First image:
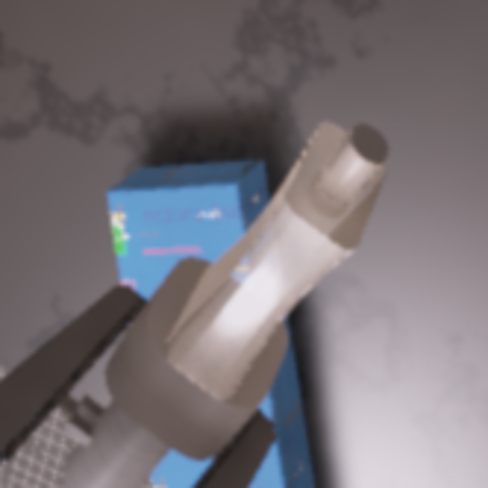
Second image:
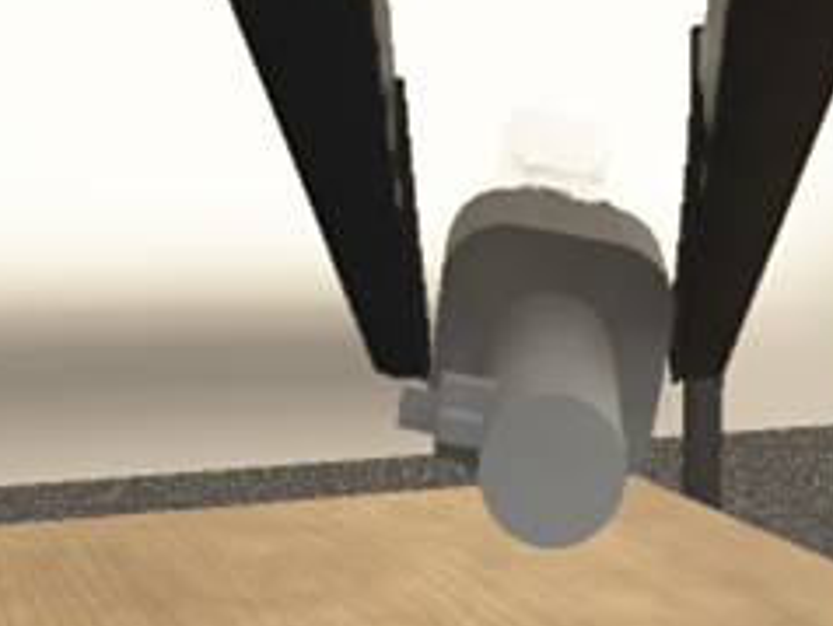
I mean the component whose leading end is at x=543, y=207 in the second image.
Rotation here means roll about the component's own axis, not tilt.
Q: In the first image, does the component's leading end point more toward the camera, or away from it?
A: toward
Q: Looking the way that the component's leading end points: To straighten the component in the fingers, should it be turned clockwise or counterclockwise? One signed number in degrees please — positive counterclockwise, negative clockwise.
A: 9.5
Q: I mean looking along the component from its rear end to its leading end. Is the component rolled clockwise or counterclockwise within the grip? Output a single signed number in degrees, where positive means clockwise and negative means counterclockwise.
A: 9.5
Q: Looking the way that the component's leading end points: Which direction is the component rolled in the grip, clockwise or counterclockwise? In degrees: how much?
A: clockwise, 9.5 degrees
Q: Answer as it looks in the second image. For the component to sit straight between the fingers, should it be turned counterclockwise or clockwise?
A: counterclockwise
